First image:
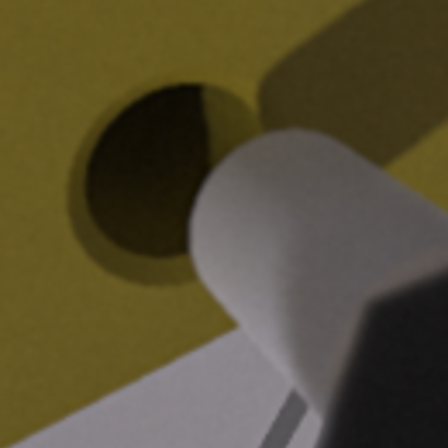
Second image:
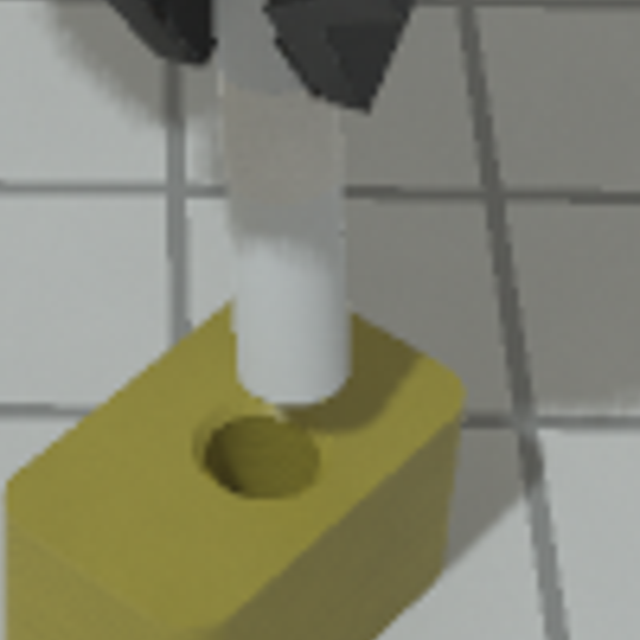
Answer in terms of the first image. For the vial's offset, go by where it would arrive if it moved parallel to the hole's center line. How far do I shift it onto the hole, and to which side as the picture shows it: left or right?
5 mm to the left

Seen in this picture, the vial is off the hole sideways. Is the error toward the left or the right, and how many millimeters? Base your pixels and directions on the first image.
Toward the right, 5 mm

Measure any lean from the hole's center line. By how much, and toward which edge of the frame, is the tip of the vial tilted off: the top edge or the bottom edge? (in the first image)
8° toward the bottom edge

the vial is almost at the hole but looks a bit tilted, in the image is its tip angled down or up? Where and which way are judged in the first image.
its tip is angled down.
